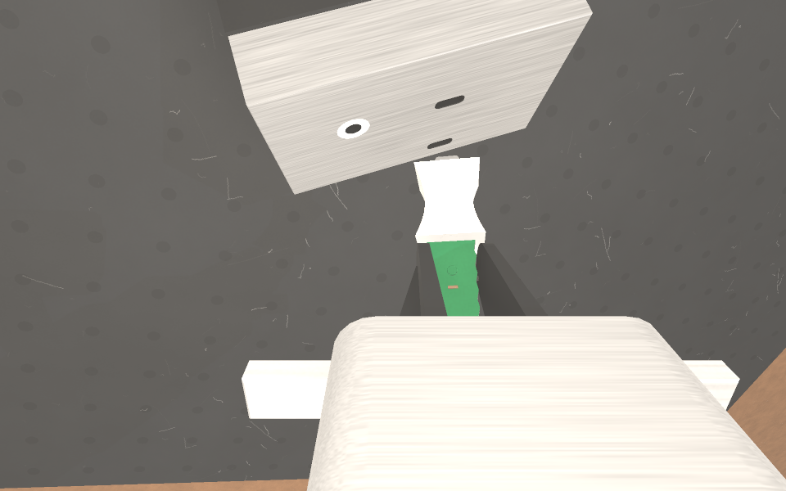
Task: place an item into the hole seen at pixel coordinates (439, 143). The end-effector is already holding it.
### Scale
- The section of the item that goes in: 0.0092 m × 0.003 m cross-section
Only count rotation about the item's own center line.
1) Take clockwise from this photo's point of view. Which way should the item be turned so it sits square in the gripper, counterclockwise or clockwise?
clockwise
